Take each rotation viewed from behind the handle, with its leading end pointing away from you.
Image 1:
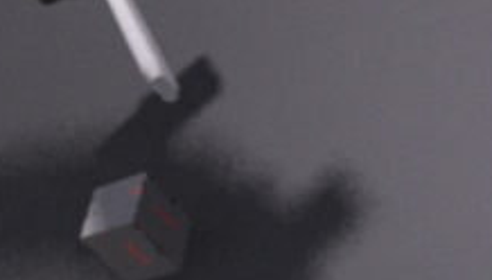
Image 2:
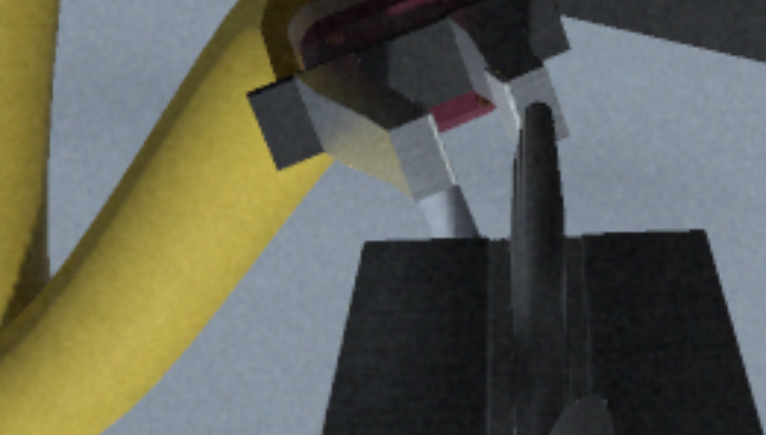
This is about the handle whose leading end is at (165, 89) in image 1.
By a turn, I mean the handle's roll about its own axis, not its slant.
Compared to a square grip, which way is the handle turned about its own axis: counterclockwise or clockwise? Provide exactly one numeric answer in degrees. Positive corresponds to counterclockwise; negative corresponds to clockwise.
-13
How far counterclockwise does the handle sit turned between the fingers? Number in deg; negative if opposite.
-13
